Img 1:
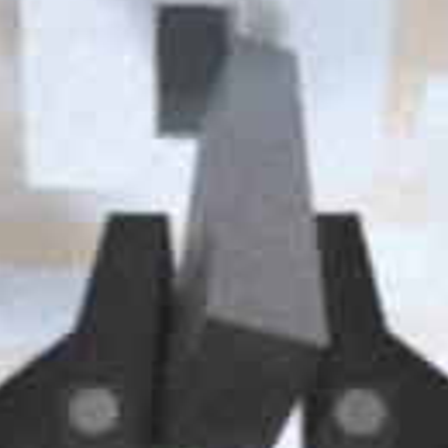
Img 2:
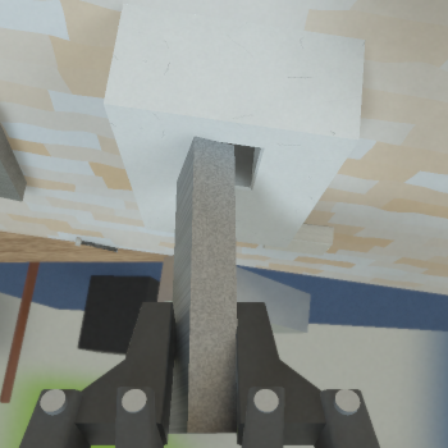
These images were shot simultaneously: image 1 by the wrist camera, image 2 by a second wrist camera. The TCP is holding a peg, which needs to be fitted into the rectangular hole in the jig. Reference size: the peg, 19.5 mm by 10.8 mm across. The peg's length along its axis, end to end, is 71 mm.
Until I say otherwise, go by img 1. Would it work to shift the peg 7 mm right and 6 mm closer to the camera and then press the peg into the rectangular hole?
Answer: Not yet. That move goes the wrong way. Swing the peg's rear end 8 degrees right and 5 degrees closer to the camera, pivoting on its tip. Turn it 15 degrees counterclockwise, as seen from its rear end. Shift the peg 7 mm left and 6 mm closer to the camera. Then push it straight in.
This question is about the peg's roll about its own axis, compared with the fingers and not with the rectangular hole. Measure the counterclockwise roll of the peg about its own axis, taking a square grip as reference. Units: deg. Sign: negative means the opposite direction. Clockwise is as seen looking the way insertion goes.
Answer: -18
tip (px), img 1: (246, 95)
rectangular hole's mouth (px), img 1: (197, 71)
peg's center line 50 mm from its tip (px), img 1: (238, 274)
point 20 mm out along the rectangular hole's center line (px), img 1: (204, 106)
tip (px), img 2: (203, 164)
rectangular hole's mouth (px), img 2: (232, 168)
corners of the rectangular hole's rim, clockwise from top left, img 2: (210, 142), (261, 149), (250, 189), (207, 183)
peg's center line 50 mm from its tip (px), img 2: (201, 340)
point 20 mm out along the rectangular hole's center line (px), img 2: (223, 233)
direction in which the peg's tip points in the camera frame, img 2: [0.00, -0.95, 0.31]
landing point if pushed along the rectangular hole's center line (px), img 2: (204, 157)
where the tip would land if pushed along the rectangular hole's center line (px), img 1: (245, 92)
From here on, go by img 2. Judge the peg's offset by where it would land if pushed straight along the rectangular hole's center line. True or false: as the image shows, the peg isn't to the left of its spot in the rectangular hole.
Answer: False
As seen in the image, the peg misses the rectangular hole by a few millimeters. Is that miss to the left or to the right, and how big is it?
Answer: To the left, 8 mm
